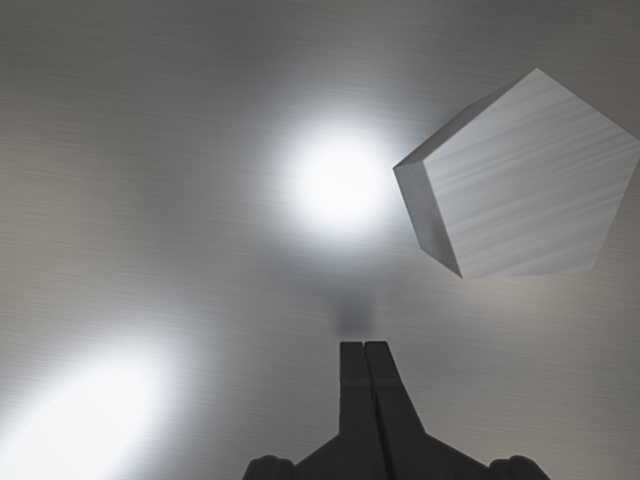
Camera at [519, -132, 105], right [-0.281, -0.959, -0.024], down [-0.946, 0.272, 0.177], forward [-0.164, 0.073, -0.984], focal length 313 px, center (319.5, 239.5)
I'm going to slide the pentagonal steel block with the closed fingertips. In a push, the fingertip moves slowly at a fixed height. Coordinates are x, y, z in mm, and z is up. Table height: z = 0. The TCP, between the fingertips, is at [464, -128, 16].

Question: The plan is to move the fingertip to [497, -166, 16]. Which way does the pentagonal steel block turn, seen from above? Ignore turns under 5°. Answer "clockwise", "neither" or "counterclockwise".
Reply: neither

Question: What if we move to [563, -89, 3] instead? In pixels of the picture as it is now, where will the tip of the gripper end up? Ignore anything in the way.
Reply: [152, 84]

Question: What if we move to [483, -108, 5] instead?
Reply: [288, 310]
